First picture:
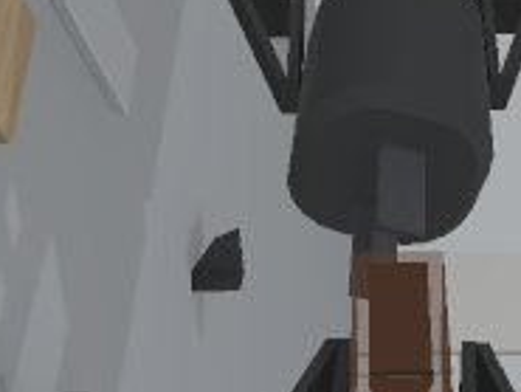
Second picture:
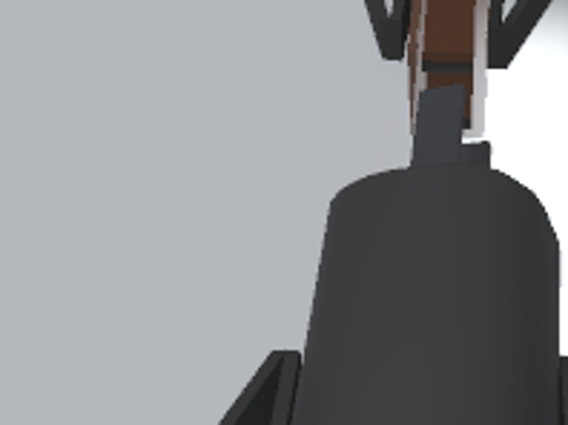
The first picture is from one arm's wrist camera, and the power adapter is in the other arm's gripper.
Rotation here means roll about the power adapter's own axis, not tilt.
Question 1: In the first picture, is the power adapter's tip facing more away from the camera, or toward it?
Toward
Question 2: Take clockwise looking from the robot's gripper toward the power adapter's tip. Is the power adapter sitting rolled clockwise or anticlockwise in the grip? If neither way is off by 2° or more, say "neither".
Anticlockwise
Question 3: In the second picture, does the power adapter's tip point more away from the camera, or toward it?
Away
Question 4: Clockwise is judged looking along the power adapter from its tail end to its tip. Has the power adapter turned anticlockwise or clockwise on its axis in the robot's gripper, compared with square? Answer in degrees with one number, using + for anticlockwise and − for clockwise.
18
